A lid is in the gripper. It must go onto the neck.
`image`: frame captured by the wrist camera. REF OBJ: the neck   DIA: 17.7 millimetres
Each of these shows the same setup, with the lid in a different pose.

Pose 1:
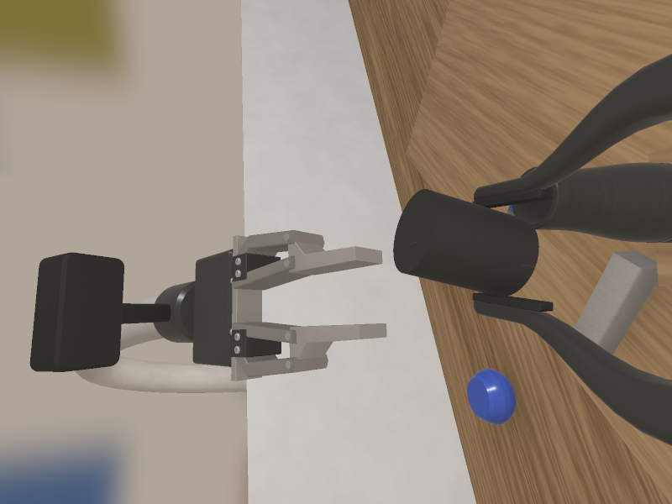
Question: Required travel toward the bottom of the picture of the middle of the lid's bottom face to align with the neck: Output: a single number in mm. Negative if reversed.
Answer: -17.0
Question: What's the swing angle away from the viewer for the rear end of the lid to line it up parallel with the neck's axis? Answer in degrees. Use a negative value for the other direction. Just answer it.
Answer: -1.0
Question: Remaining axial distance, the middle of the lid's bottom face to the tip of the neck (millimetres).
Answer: 4.4 mm

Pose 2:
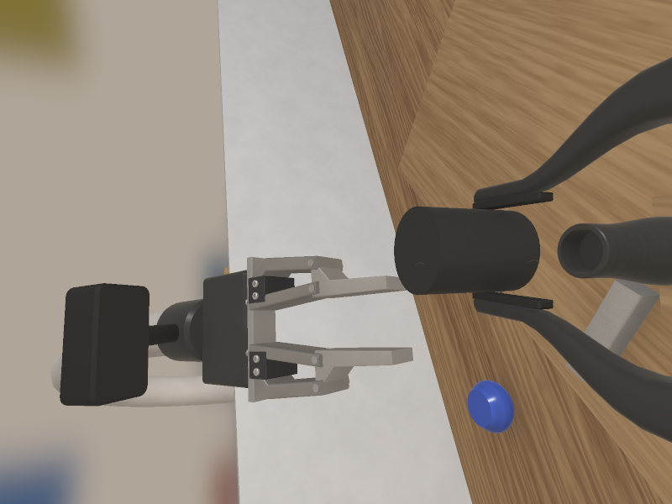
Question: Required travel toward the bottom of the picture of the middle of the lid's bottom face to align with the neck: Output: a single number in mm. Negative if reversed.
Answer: 0.0
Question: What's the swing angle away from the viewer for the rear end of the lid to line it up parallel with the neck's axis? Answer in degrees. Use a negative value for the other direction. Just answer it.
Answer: 0.0
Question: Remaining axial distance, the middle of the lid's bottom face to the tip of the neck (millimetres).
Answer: 29.5 mm

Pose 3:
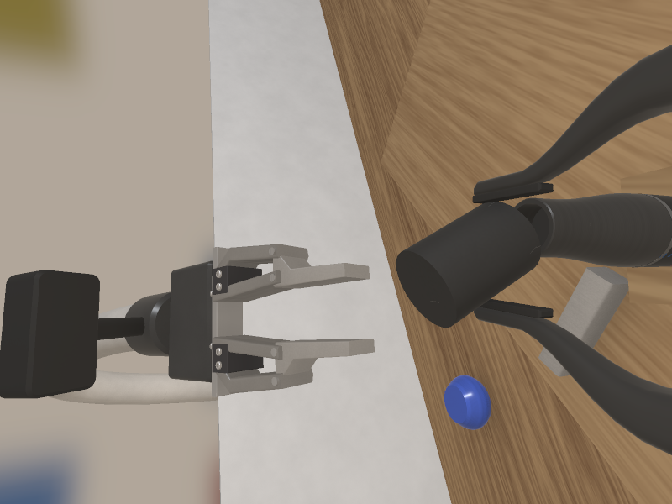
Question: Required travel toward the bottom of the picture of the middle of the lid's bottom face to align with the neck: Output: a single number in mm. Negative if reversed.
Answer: -2.9
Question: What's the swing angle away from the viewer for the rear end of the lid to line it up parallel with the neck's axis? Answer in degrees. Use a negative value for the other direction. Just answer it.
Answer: 2.4
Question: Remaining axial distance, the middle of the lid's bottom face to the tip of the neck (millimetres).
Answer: 7.3 mm

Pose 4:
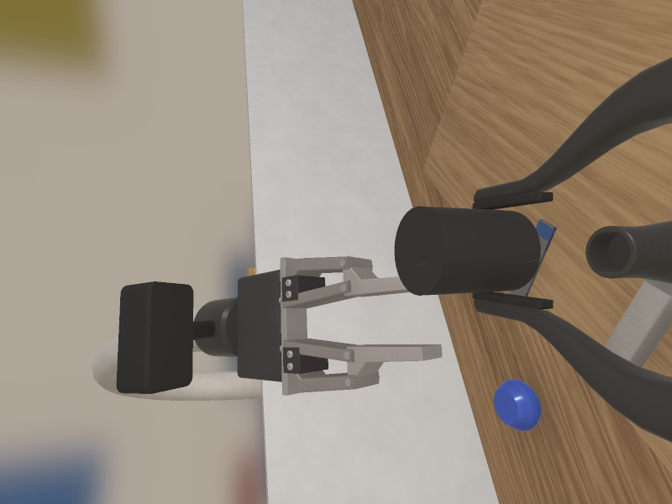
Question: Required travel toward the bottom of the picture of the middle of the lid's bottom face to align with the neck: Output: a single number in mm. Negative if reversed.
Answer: 0.4
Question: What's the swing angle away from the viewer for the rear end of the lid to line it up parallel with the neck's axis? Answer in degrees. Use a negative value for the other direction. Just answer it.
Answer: 4.9
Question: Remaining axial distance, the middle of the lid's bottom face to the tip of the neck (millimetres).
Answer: 44.0 mm

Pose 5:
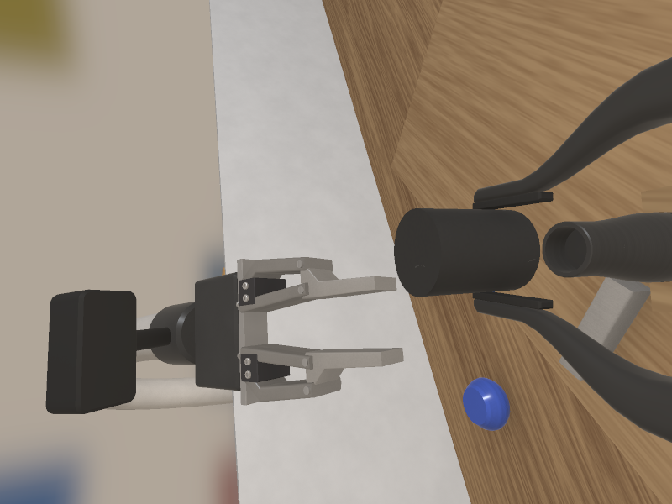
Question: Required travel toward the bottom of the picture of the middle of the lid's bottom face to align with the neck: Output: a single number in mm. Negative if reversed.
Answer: 0.2
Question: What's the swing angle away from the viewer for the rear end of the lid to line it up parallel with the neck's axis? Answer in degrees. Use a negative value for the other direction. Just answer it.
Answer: -0.1
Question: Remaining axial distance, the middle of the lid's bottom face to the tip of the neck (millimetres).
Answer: 22.6 mm

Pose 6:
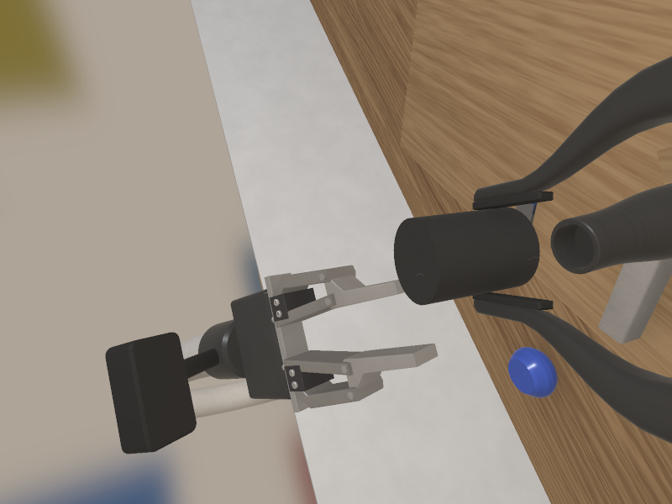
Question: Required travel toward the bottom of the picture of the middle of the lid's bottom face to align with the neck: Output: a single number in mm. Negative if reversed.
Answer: 4.7
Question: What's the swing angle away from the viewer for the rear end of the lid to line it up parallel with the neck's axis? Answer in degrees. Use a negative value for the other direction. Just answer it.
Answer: 3.9
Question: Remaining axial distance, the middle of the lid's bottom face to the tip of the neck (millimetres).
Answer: 23.7 mm

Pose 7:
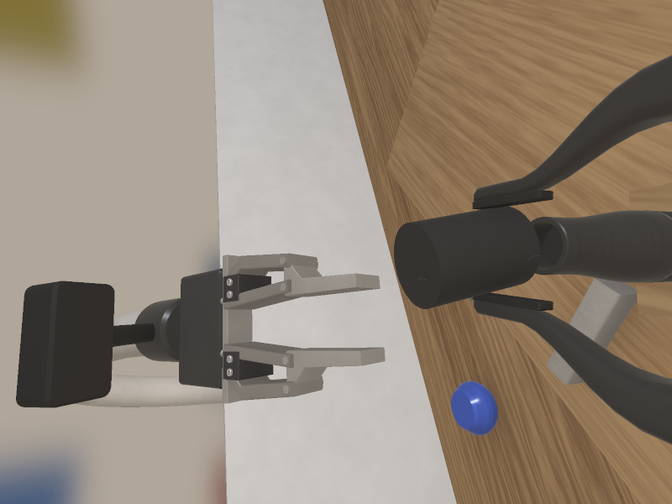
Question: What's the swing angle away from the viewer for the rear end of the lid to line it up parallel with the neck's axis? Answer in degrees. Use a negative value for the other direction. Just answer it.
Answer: -0.9
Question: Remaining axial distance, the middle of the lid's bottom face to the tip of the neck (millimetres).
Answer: 12.5 mm

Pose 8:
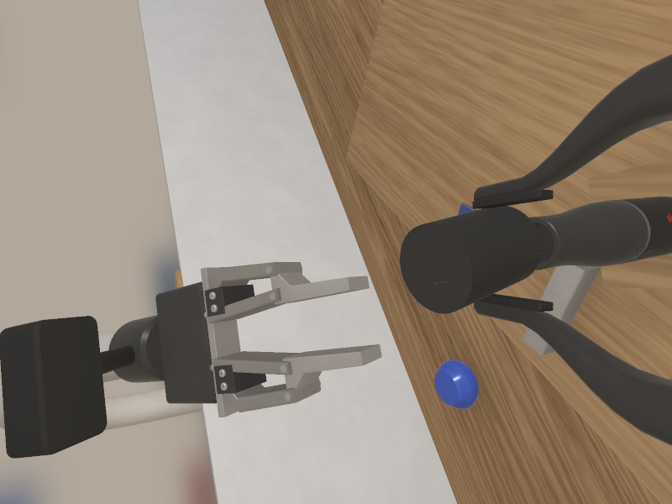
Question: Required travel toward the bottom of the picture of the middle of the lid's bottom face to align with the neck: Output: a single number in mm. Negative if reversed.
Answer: 1.1
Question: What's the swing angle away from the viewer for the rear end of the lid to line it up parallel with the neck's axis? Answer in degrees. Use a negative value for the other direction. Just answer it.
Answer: 6.7
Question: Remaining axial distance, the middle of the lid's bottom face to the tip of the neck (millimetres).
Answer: 19.5 mm
